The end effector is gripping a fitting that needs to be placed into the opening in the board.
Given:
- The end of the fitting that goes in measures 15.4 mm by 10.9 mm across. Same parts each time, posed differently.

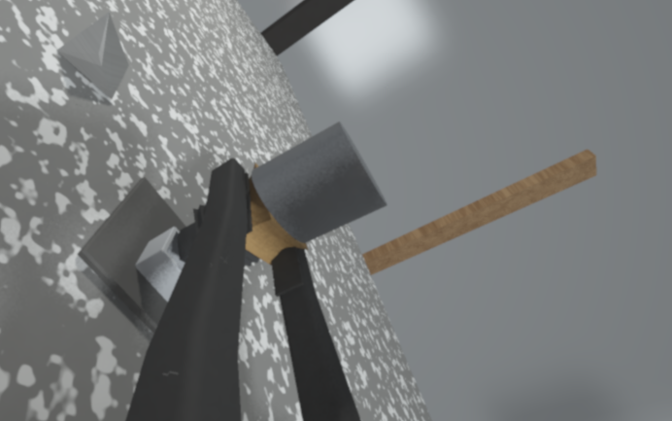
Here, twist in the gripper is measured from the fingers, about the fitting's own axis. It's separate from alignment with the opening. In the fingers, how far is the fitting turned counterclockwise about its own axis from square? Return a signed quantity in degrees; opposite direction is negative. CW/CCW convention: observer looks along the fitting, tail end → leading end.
19
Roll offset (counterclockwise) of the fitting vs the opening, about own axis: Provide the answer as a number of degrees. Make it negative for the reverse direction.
32
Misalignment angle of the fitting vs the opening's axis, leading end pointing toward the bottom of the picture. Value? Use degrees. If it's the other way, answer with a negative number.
-2
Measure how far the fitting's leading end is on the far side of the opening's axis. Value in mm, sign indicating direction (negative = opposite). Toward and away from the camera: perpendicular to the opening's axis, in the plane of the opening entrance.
2
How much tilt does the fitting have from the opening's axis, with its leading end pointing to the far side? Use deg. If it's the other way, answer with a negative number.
-1
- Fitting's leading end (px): [189, 254]
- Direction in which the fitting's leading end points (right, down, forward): [-0.82, 0.45, 0.34]

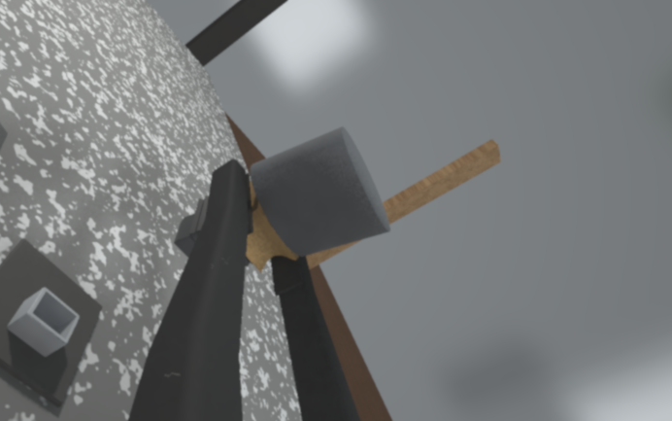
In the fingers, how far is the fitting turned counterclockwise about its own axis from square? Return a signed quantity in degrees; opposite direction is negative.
-1
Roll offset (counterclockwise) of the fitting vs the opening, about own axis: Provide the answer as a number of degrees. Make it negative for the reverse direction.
8
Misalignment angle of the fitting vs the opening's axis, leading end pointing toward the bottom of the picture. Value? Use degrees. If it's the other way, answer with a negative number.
-11
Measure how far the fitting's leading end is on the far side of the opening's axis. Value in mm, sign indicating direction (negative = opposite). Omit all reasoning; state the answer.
-1
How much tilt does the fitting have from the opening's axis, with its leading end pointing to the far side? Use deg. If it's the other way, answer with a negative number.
10
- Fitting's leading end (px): [187, 244]
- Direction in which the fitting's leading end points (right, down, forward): [-0.84, 0.33, 0.43]

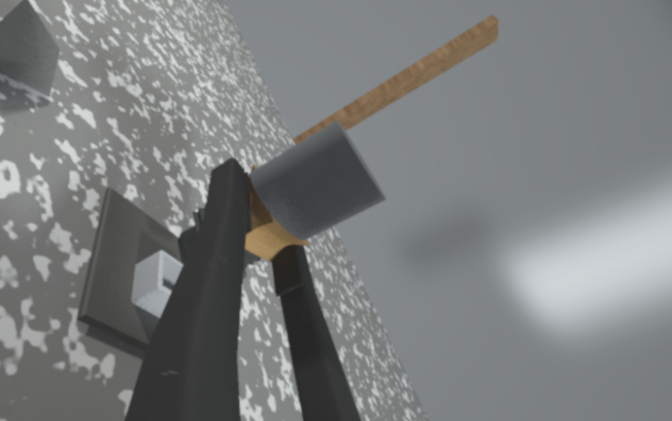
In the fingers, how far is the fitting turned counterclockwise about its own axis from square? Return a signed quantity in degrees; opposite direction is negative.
23
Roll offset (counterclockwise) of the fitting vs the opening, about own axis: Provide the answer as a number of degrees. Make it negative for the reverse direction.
15
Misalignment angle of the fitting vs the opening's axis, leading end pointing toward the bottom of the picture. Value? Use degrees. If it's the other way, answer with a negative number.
0
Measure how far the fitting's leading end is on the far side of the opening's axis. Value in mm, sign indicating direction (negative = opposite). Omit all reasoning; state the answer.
4
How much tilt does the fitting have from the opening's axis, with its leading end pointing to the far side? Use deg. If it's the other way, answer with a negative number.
-1
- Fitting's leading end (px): [190, 256]
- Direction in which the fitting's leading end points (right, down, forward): [-0.81, 0.48, 0.34]

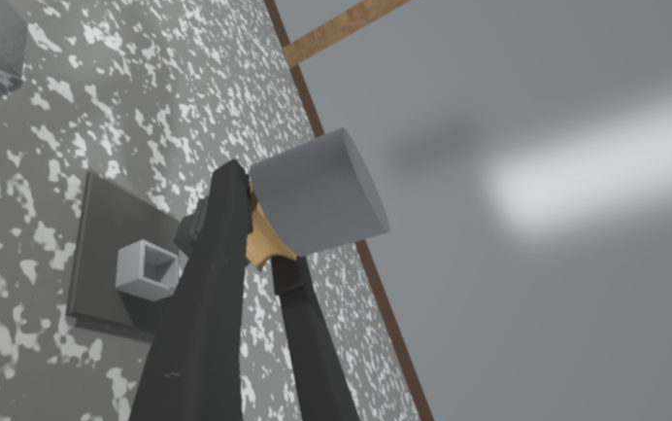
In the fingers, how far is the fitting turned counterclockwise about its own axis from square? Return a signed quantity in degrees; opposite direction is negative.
0
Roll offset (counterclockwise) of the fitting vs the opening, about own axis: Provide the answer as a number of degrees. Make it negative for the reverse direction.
-19
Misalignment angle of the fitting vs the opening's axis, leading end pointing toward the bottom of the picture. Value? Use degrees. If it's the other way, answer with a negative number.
-2
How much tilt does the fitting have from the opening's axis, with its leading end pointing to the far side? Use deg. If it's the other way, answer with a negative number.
0
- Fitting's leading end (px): [186, 243]
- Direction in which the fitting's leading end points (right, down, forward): [-0.84, 0.32, 0.44]

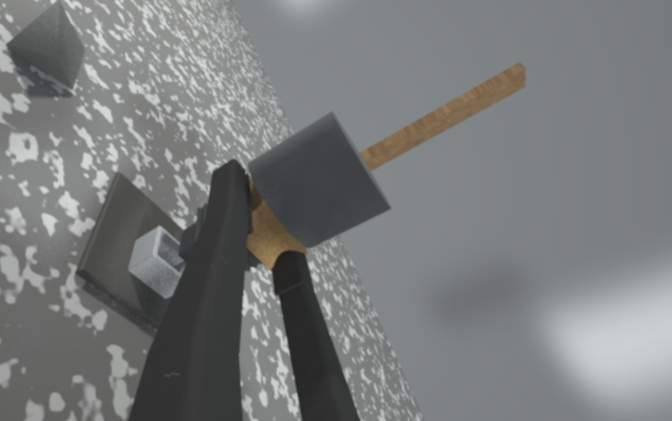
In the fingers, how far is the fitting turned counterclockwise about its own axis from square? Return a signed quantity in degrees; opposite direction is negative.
1
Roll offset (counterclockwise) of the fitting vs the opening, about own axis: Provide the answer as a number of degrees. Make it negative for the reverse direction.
1
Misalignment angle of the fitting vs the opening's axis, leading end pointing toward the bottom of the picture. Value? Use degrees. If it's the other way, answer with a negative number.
-1
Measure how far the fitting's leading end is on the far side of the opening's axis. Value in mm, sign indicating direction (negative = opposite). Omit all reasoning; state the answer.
-4
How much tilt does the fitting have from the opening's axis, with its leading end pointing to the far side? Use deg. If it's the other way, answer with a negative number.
0
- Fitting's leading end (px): [191, 256]
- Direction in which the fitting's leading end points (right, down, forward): [-0.81, 0.48, 0.35]

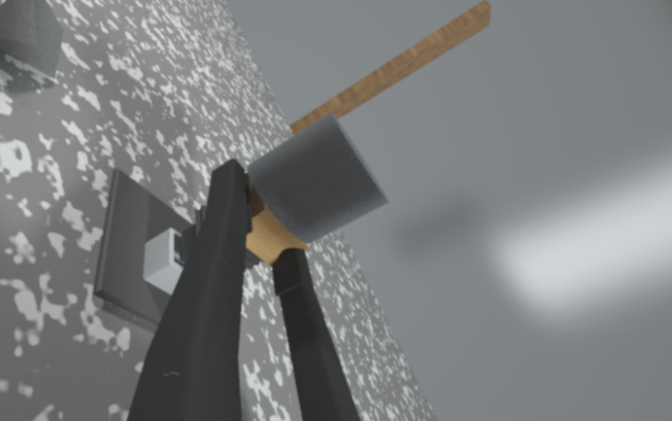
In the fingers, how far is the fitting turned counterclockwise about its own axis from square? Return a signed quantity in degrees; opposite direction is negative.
9
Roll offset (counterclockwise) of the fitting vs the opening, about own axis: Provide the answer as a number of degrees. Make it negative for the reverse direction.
0
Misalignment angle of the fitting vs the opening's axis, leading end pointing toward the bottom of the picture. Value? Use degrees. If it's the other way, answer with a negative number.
0
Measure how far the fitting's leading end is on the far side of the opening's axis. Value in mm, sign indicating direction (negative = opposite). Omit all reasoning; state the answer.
0
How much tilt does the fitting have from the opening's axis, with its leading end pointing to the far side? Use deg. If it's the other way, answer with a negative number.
0
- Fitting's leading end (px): [191, 257]
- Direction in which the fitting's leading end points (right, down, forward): [-0.80, 0.49, 0.35]

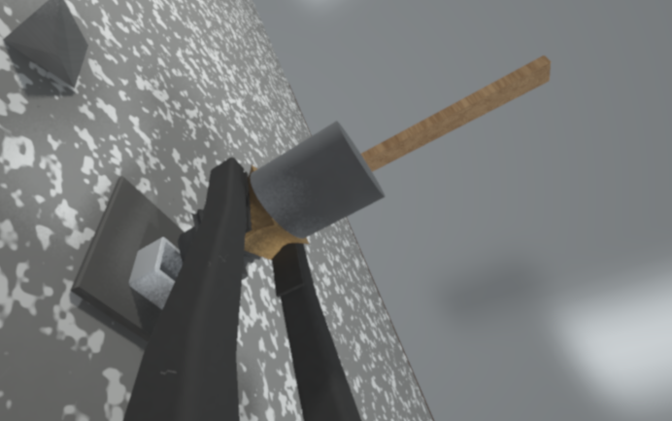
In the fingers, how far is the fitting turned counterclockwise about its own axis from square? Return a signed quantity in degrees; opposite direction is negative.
27
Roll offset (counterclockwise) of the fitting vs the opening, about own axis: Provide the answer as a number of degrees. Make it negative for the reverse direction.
27
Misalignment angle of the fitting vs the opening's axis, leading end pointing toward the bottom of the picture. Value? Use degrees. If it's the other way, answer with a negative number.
1
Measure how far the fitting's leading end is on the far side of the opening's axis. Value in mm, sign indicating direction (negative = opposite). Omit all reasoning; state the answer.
4
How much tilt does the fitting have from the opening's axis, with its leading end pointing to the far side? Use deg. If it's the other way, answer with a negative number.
-2
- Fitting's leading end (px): [191, 256]
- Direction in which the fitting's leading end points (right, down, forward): [-0.80, 0.48, 0.35]

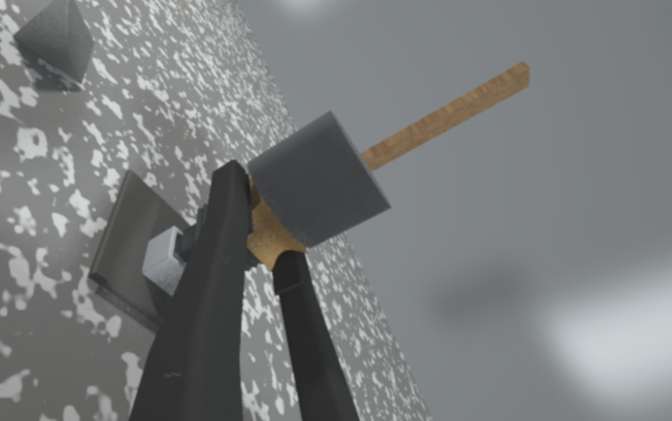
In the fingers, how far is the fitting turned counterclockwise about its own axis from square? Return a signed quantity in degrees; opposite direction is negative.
0
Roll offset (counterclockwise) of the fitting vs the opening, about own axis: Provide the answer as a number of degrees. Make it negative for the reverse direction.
0
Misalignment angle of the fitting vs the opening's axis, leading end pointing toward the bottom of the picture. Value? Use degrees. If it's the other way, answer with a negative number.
0
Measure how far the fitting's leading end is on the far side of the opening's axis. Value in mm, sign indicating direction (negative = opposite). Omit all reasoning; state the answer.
0
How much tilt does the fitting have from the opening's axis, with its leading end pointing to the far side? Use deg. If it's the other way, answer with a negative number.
0
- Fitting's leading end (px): [191, 256]
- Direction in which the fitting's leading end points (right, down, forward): [-0.80, 0.48, 0.35]
